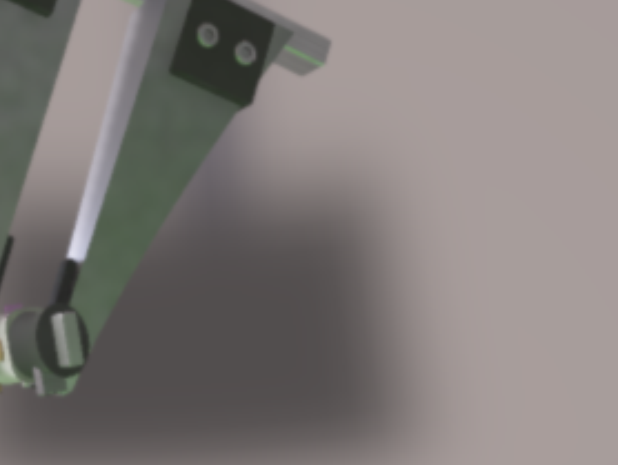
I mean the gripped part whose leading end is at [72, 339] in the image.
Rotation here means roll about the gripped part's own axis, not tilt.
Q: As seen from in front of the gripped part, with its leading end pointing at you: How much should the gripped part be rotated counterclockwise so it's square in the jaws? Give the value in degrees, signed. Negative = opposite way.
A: -26
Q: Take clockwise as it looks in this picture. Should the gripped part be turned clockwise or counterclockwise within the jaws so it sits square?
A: Clockwise
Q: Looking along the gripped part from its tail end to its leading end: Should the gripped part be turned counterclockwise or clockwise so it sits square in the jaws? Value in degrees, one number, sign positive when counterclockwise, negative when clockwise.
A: 26
